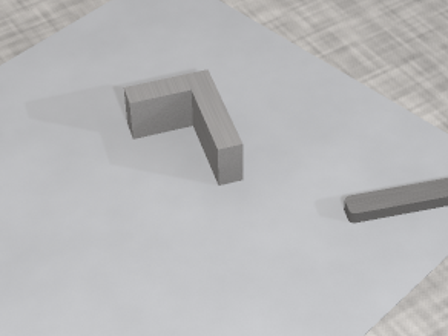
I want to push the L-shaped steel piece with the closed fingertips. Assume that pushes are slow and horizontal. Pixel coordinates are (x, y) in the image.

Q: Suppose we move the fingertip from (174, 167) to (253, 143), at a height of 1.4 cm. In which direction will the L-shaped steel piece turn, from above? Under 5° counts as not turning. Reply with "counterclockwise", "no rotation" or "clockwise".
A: counterclockwise
